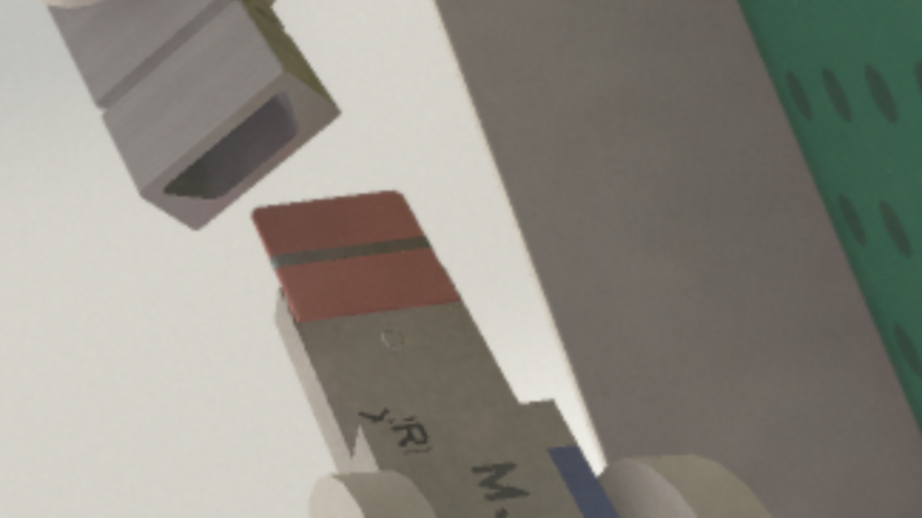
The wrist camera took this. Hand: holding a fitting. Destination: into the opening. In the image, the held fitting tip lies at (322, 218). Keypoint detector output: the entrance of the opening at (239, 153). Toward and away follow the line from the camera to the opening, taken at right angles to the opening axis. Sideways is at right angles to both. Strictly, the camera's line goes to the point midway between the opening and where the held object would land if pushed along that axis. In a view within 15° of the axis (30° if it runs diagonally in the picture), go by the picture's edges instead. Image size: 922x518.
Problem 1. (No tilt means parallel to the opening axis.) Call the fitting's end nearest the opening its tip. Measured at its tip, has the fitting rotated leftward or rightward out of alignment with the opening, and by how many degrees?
Rightward, 5°

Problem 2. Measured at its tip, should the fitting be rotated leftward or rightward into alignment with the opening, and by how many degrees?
Leftward, 5°

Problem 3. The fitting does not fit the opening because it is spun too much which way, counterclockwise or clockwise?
clockwise

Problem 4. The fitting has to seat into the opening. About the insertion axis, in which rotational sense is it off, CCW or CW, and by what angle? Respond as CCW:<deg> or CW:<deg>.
CW:42

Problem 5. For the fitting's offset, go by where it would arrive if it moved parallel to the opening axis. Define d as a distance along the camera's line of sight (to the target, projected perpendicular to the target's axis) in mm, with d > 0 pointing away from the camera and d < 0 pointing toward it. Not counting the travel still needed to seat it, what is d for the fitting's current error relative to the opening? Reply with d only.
8.2
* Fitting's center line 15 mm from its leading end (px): (406, 391)
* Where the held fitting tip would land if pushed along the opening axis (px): (309, 197)
